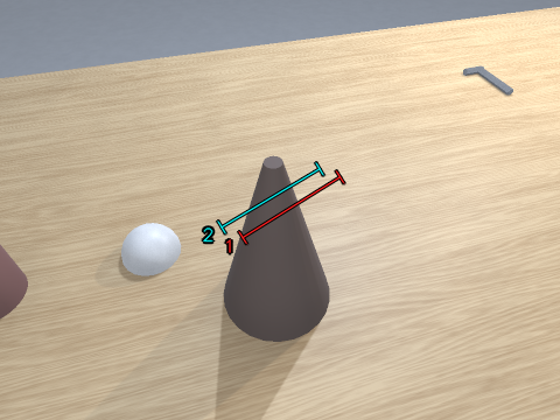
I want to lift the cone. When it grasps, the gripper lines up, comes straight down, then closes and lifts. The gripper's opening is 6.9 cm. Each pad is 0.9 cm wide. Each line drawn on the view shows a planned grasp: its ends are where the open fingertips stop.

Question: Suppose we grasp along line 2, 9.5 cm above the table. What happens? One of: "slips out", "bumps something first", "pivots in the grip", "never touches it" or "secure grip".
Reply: secure grip
